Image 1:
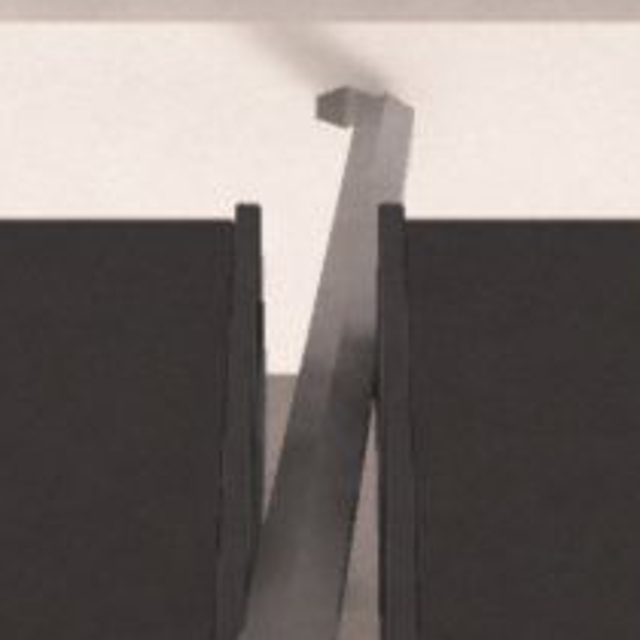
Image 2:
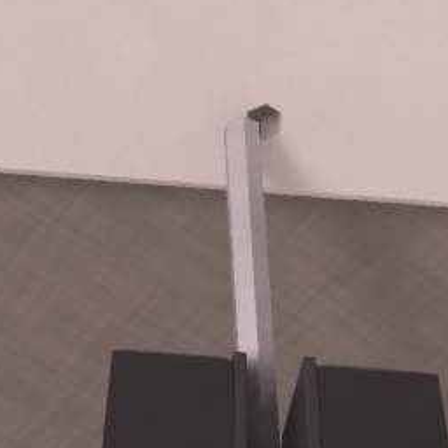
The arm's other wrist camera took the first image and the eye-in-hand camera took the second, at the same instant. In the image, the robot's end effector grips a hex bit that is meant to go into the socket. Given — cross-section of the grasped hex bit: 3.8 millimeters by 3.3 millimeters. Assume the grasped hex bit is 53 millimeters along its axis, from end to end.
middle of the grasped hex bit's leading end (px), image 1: (386, 121)
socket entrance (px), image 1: (345, 107)
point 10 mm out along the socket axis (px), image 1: (346, 250)
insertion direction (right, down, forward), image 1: [0.00, -0.78, 0.63]
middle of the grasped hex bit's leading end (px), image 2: (240, 125)
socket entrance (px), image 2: (263, 122)
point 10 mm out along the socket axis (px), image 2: (268, 173)
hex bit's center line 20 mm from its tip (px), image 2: (252, 310)
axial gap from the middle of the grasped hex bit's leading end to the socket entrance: 1.0 mm
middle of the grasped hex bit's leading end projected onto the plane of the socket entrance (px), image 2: (240, 120)
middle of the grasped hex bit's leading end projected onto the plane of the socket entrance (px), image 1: (386, 107)

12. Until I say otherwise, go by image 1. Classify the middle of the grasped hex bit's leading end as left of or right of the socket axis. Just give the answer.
right

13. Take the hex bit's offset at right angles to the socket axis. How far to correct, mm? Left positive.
2.4 mm

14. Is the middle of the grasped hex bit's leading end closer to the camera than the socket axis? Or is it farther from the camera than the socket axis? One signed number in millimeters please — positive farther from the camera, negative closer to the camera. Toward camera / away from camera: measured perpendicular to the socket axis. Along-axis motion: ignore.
0.0

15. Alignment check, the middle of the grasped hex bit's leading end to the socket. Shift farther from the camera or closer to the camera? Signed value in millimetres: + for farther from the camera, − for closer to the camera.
0.0

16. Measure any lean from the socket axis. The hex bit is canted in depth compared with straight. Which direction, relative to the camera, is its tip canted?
Away from the camera

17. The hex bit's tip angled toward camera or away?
away

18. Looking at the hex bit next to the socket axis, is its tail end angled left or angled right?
left

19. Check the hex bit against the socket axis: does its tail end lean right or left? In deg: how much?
5 degrees left
